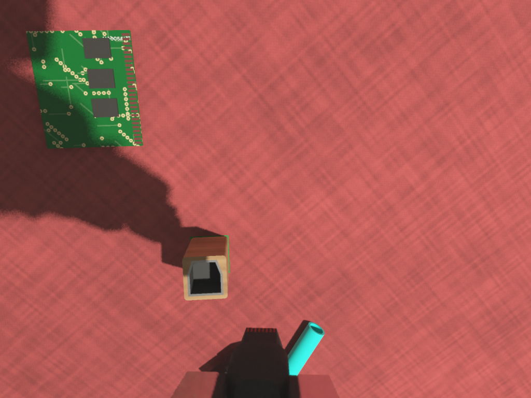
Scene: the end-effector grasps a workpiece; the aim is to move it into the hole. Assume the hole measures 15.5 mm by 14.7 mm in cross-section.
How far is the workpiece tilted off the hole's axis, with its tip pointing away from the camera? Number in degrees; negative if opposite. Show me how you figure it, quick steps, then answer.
If it were straight, the workpiece would be seen about 30° from end-on
It's seen about 23° from end-on
Its rear end leans 30 - 23 = 7° closer to the camera, so its tip points farther from the camera
Answer: 7

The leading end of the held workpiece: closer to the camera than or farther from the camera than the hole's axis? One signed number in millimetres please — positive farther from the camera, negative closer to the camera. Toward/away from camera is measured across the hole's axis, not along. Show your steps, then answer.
Tip at (260, 350), hole at (205, 278)
Gap along the axis ≈ 64.1 mm
Pushed straight in, it lands at (252, 280)
Its miss has a component of 1.3 px farther from the camera
Scale that way ≈ 1.99 px/mm
Offset = 1.3 / 1.99 = 0.7 mm
Answer: 0.7

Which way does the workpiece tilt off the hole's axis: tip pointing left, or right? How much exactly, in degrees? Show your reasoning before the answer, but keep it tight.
Tip at (260, 350)
20 mm back along its center line: (258, 380)
If it were straight, that would be at (265, 388)
The difference has a component of 7.5 px left
At about 3.65 px/mm, that's 7.5 / 3.65 = 2.1 mm
Its rear end leans asin(2.1 / 20) = 6° that way, so its tip points right
Answer: right, 6°

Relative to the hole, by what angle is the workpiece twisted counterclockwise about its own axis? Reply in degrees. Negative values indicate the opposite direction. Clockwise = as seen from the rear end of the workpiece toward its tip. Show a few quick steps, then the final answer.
Across its tip, its midline runs from (239, 349) to (282, 350)
Matched to the hole, that would run from (239, 350) to (282, 349)
So it's rolled about 2° clockwise
Answer: -2
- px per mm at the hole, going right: 2.1
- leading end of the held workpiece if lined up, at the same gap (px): (190, 347)
